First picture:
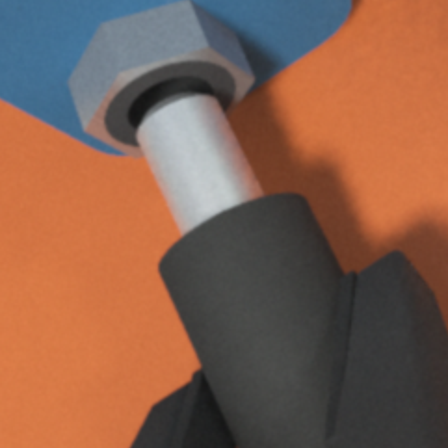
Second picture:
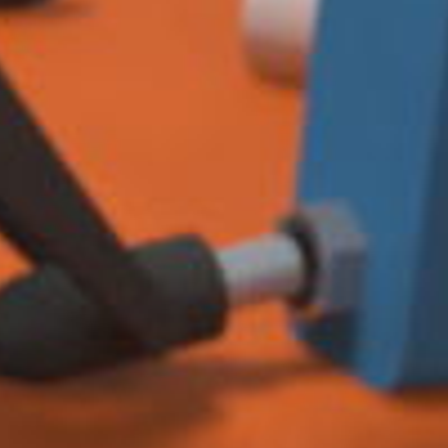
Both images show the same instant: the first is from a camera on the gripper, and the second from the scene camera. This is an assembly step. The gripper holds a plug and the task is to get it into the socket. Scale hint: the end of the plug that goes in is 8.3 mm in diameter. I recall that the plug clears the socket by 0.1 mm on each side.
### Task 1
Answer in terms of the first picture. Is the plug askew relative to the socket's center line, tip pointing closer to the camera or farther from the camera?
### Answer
closer
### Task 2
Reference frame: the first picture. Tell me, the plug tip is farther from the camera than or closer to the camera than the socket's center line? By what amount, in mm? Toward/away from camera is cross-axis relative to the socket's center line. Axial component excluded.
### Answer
closer, 0.1 mm
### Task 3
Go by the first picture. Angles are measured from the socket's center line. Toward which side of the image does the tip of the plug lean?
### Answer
Left
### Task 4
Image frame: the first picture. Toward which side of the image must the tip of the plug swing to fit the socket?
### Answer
Right
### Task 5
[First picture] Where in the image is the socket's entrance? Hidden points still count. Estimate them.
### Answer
[170, 105]
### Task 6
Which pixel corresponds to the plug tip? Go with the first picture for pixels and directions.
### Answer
[172, 110]
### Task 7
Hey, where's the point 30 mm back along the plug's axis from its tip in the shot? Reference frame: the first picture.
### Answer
[310, 395]
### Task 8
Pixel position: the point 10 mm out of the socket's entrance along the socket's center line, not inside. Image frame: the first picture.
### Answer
[203, 190]
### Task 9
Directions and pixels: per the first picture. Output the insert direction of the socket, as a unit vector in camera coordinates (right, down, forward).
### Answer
[-0.38, -0.77, 0.52]
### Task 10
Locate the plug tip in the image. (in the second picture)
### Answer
[294, 263]
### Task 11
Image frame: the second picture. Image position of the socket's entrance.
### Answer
[298, 263]
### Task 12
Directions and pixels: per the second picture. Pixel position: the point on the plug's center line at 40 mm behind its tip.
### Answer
[21, 331]
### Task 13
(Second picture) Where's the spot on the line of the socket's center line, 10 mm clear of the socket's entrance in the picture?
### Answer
[233, 267]
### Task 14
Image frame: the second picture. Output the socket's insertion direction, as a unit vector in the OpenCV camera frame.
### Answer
[0.79, -0.09, 0.61]
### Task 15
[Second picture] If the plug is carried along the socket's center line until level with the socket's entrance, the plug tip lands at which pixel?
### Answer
[298, 263]
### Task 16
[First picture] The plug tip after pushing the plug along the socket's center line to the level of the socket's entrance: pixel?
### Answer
[170, 104]
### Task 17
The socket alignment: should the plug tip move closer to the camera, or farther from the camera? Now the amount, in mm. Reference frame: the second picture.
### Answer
0.0 mm
